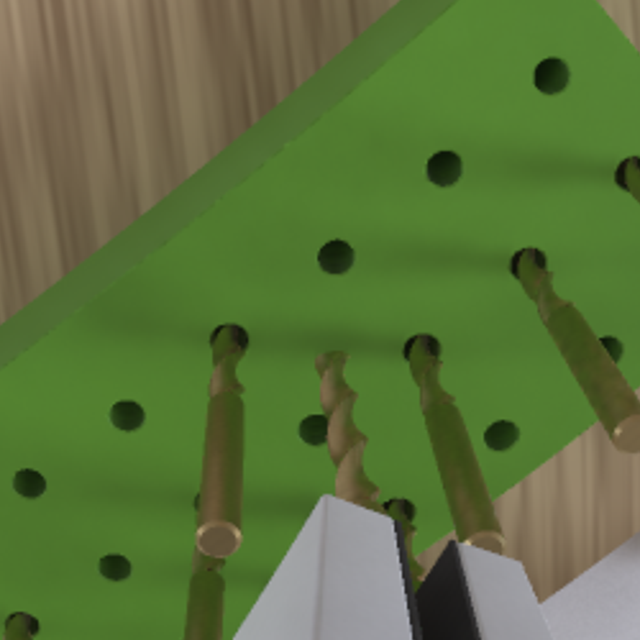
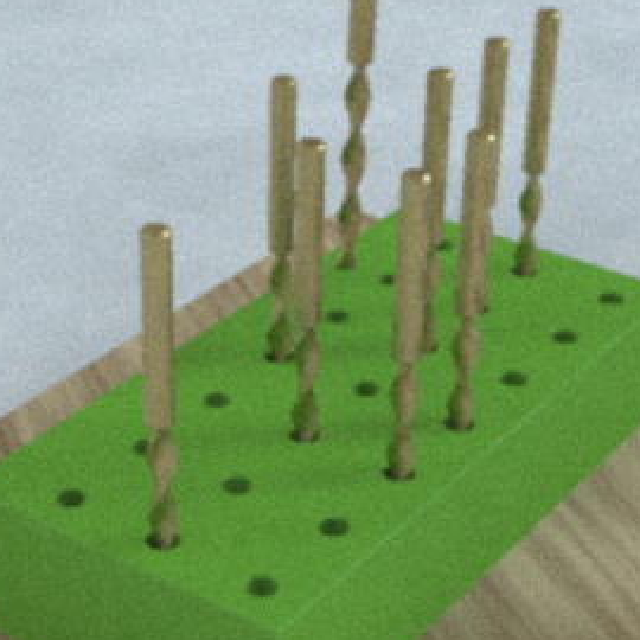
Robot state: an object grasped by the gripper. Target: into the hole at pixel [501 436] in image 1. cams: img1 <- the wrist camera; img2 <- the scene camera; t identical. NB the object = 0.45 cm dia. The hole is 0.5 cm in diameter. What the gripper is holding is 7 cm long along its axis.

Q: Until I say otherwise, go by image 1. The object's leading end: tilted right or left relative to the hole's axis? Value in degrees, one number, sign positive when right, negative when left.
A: -1

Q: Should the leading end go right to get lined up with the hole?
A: Yes

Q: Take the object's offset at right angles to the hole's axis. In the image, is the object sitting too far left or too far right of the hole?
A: Left

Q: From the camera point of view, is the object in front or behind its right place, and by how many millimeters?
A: In front, 26.4 mm

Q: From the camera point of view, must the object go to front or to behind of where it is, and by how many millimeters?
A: To behind, 26.4 mm

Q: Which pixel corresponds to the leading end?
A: (332, 358)

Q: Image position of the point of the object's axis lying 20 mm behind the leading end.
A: (346, 431)

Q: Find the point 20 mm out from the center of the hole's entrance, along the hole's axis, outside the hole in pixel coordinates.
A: (528, 504)

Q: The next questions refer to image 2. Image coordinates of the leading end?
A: (346, 267)

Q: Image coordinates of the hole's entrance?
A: (513, 378)

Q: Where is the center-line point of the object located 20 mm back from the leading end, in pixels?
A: (352, 164)

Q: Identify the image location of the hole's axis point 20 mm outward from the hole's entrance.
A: (523, 276)

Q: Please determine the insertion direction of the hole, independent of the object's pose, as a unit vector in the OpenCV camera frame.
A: [0.00, 0.86, 0.51]

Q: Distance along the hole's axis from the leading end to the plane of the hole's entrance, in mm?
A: 14.5 mm

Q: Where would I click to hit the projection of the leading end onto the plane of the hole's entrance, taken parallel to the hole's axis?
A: (343, 338)

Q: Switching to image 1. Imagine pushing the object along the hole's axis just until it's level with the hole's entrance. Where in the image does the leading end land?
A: (325, 316)
